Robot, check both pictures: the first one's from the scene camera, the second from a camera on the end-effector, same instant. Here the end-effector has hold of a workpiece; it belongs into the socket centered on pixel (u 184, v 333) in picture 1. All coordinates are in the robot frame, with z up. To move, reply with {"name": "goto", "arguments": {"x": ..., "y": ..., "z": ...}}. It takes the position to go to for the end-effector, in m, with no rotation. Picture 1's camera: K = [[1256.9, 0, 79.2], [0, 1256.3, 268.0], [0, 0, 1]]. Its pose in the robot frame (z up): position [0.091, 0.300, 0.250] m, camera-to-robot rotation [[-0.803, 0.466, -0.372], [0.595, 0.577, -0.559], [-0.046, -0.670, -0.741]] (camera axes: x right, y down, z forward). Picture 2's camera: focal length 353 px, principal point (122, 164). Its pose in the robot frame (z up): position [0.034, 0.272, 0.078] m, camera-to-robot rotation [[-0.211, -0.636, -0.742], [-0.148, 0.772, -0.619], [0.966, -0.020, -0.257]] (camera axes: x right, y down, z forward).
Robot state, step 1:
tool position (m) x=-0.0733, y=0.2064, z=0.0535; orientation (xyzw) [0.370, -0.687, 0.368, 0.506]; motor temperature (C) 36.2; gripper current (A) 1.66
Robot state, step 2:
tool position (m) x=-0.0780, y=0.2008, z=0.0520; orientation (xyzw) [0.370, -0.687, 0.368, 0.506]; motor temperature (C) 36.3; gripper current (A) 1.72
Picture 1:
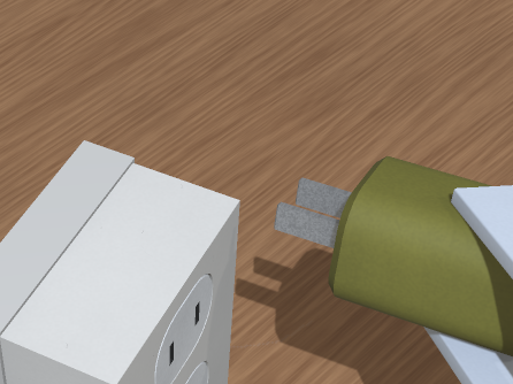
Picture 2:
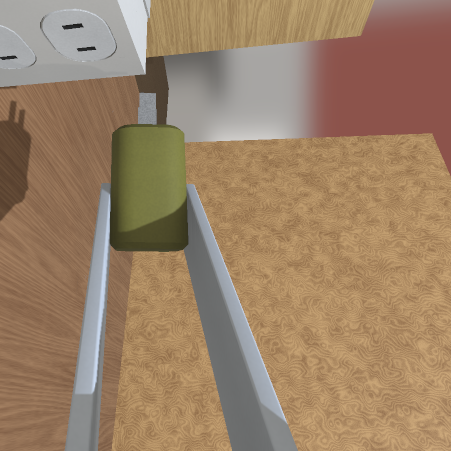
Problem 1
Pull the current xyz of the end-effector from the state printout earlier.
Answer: x=-0.0780, y=0.2008, z=0.0520

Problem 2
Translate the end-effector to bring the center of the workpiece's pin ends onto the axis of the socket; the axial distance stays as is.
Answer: {"name": "goto", "arguments": {"x": -0.0496, "y": 0.2134, "z": 0.0346}}

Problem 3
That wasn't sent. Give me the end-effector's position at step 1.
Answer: x=-0.0733, y=0.2064, z=0.0535

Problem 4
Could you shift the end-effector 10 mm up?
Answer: {"name": "goto", "arguments": {"x": -0.0780, "y": 0.2008, "z": 0.0620}}
